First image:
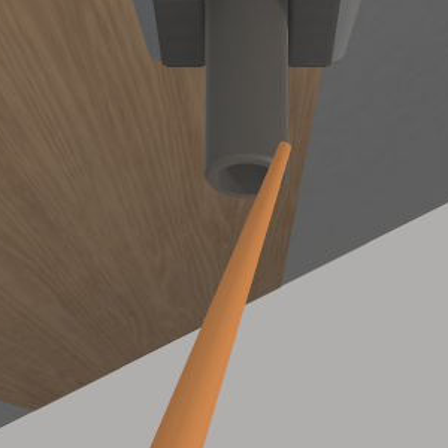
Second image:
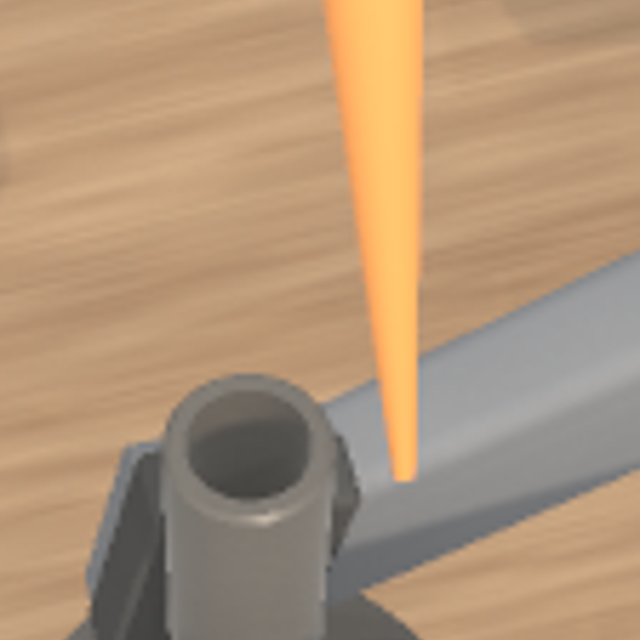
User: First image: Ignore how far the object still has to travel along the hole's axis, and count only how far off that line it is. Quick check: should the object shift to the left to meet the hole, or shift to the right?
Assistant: It should shift to the left.
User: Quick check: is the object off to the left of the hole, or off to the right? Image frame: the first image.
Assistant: It's off to the right.
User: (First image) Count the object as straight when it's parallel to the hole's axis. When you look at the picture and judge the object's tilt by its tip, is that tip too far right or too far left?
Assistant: The tip is too far right.
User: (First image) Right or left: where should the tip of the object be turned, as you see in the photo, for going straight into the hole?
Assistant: left
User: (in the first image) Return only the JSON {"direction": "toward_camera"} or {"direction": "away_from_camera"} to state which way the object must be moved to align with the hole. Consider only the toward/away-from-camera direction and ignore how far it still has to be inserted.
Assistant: {"direction": "away_from_camera"}
